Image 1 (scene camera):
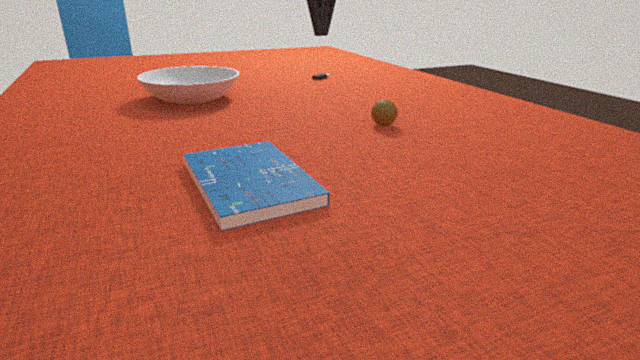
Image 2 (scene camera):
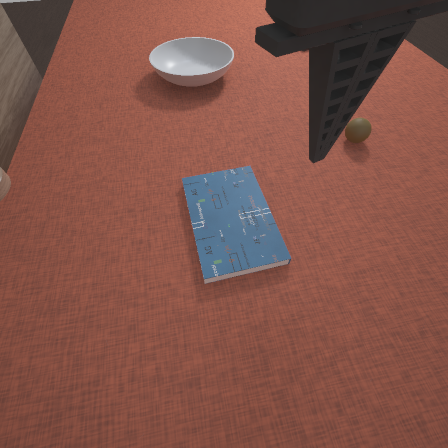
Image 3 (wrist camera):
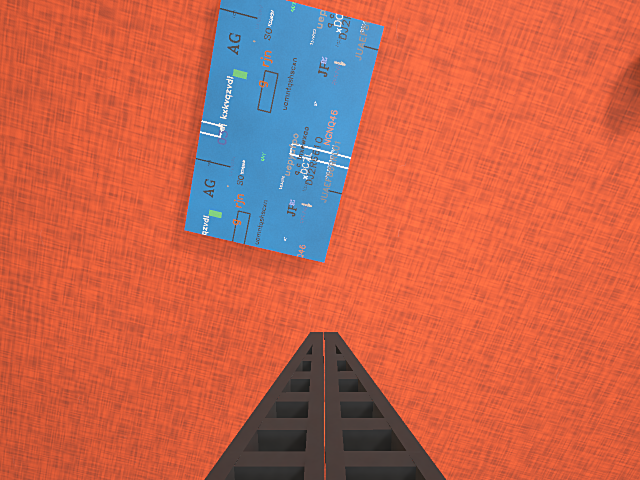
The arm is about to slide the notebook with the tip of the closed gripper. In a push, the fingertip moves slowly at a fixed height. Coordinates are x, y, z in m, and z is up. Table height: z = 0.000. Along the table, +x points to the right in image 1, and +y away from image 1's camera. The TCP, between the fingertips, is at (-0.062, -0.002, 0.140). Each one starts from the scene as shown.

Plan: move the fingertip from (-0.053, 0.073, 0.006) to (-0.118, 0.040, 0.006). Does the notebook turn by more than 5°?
No

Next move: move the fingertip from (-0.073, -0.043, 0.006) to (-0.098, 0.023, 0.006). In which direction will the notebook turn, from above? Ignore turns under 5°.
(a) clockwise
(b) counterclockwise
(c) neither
b

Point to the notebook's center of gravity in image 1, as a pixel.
(249, 177)

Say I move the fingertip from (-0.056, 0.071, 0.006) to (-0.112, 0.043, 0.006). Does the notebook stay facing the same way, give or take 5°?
Yes

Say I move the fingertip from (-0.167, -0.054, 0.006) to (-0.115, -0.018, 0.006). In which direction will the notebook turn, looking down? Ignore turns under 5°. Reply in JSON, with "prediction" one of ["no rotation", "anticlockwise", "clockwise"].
{"prediction": "anticlockwise"}

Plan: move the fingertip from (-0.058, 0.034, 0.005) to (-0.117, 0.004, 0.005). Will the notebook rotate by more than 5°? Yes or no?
Yes

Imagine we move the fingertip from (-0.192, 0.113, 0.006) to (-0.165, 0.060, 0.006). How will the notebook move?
It slides, and turns counterclockwise by about 10° (seen from above).

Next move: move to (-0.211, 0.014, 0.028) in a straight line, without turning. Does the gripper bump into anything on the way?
No

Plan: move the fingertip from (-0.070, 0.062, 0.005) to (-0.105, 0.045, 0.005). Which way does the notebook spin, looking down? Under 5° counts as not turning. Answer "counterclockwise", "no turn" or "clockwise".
no turn

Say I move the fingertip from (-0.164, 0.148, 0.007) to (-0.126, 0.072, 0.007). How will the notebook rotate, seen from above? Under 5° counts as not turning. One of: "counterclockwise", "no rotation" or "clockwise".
clockwise
